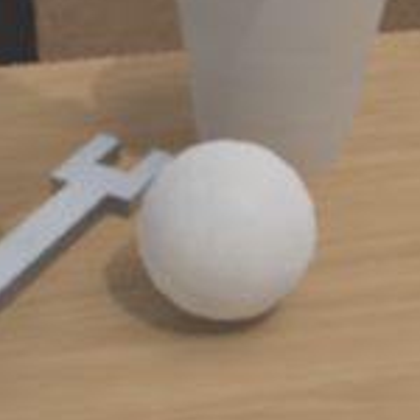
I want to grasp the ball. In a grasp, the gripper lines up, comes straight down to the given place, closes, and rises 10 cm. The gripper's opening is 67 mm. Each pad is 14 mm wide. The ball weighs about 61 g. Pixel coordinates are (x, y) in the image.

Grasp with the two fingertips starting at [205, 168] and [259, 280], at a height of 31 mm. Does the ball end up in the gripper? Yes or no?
Yes
